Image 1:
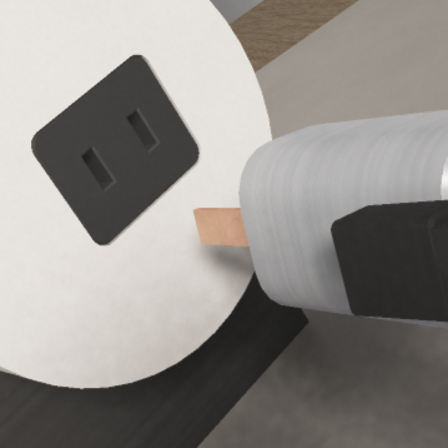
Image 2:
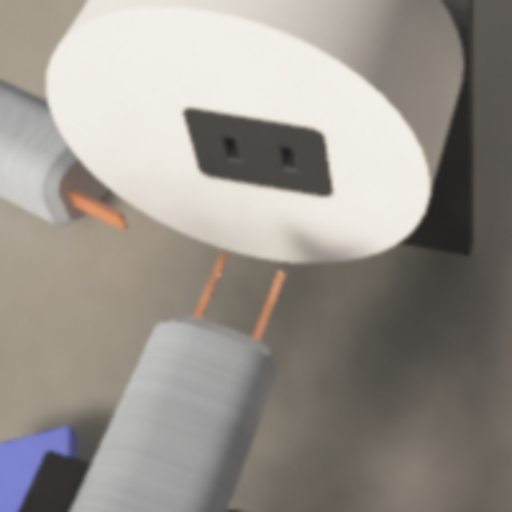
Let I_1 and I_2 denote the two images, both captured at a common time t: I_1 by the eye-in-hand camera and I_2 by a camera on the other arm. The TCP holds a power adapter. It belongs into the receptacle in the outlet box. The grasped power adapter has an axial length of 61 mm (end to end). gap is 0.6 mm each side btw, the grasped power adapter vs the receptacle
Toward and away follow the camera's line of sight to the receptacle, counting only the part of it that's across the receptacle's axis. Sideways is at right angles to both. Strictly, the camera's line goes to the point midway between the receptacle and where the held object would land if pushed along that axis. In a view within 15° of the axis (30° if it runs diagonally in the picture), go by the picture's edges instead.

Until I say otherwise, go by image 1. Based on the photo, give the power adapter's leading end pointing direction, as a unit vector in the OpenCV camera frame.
[-0.53, -0.08, 0.85]

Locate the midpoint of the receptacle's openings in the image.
(121, 149)

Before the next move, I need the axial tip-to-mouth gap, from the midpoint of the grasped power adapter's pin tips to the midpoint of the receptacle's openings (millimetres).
16.3 mm

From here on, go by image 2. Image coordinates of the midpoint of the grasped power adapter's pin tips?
(251, 266)

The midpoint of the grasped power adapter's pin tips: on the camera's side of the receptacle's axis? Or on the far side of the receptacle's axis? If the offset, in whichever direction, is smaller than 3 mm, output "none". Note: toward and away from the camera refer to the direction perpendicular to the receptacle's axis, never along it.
far side

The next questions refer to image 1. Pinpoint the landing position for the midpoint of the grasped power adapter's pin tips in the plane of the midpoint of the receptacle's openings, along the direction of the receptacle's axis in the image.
(175, 217)

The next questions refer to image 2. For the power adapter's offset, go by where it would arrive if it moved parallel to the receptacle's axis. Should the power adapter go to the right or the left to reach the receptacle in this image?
The left

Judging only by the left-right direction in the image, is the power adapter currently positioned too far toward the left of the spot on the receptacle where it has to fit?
No

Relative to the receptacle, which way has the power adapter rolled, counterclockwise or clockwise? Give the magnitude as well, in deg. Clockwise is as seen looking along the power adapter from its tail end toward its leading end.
clockwise, 18.9 degrees

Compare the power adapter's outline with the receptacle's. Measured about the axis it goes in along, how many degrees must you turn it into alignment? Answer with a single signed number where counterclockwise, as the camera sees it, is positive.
+18.9 degrees

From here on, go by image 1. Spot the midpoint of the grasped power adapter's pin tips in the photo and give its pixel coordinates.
(225, 214)

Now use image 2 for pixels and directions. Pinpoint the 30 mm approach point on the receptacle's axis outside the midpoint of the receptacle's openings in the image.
(206, 276)

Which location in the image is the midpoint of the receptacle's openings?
(259, 154)

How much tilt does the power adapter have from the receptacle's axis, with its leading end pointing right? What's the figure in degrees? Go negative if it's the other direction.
0.4

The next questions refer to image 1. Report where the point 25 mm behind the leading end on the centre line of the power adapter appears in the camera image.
(324, 215)

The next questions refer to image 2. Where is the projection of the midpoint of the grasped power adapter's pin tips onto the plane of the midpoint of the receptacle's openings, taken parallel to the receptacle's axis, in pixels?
(277, 204)

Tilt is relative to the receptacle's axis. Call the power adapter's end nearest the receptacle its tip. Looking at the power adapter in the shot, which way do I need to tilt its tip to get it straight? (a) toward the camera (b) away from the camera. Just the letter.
b

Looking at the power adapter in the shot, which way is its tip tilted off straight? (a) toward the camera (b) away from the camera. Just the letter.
a

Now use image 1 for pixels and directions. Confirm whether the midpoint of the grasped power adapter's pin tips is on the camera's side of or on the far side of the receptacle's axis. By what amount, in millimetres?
far side, 10.3 mm

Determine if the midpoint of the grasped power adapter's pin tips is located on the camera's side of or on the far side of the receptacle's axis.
far side
